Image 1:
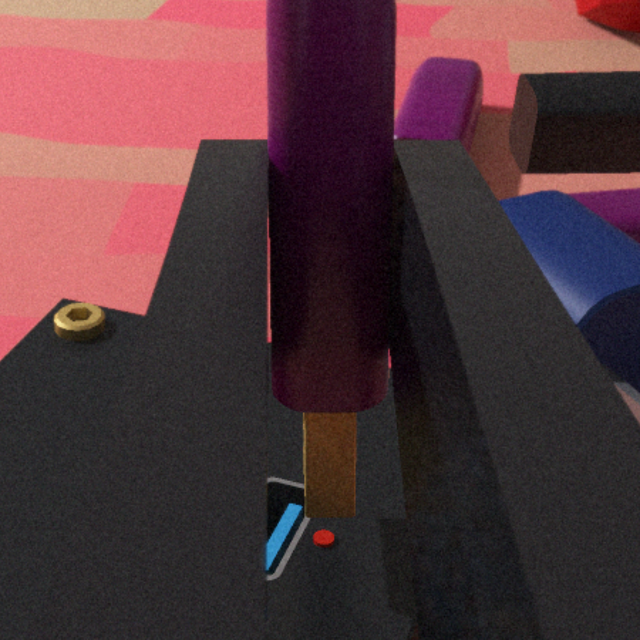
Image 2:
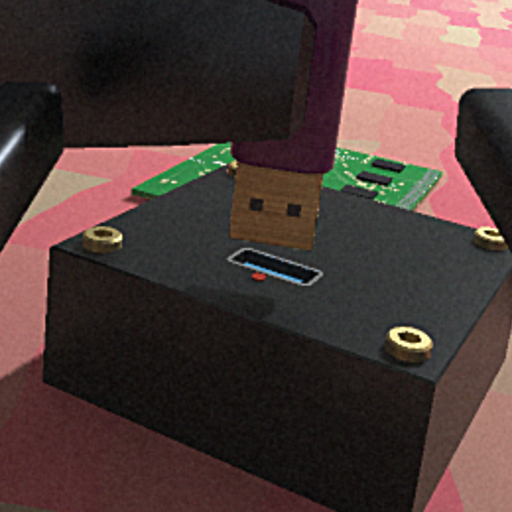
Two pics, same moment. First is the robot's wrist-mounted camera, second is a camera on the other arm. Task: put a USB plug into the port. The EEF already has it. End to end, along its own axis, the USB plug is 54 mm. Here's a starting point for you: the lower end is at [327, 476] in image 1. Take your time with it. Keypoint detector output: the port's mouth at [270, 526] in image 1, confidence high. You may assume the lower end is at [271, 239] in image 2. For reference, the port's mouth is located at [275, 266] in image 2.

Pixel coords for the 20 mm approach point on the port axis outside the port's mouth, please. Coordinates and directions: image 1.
[271, 350]
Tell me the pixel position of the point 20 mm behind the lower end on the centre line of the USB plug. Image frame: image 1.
[328, 291]
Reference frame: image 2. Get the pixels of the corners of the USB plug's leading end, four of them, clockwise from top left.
[232, 227], [314, 240], [312, 252], [227, 238]
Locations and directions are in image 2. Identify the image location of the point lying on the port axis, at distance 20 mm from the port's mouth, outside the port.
[291, 140]
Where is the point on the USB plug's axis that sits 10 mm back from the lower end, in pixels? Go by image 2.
[280, 173]
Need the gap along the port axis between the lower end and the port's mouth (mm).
6.5
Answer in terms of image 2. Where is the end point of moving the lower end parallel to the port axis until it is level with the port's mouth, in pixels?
[266, 280]
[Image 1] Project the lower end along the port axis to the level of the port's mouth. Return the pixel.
[326, 531]
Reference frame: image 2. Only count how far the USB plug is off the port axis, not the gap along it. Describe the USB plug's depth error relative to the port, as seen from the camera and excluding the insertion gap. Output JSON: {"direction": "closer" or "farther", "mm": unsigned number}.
{"direction": "closer", "mm": 5.3}
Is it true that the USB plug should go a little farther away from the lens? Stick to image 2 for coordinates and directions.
Yes
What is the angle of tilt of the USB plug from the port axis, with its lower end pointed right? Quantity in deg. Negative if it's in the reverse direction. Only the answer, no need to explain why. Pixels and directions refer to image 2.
0
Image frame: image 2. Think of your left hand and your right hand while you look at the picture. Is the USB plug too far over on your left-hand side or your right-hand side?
It's too far over on the left-hand side.
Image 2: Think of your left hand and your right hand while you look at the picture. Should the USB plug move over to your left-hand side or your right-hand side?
It should move over to the right-hand side.
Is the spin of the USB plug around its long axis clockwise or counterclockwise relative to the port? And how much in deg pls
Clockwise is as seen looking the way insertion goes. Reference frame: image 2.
21° counterclockwise
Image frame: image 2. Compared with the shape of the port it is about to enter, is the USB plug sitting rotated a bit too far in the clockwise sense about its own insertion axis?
No
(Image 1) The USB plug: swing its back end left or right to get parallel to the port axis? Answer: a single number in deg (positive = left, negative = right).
-1
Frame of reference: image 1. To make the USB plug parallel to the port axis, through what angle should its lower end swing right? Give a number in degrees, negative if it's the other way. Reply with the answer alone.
-1
